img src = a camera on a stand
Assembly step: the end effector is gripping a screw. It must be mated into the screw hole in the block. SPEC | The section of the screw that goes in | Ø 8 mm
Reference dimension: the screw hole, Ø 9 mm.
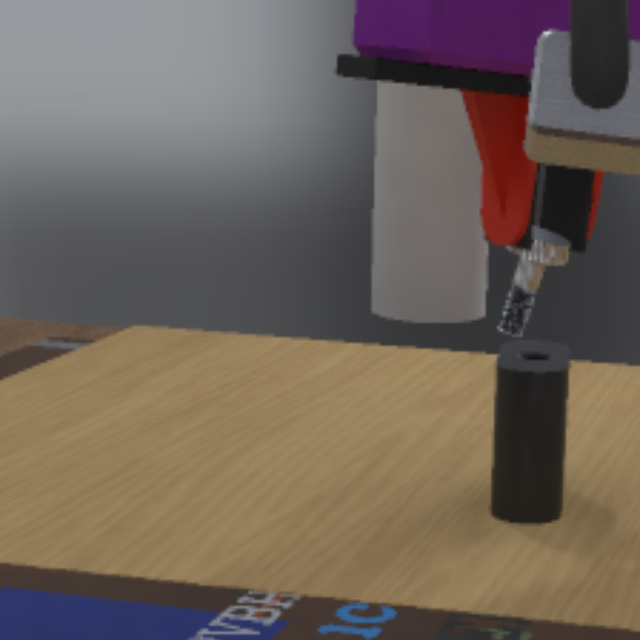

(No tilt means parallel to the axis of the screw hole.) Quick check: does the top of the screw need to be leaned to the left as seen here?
Yes.
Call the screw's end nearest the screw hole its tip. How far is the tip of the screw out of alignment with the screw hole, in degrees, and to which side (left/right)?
14.9 degrees, left
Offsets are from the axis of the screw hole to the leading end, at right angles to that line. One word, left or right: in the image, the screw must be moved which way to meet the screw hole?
right
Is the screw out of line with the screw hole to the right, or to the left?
left
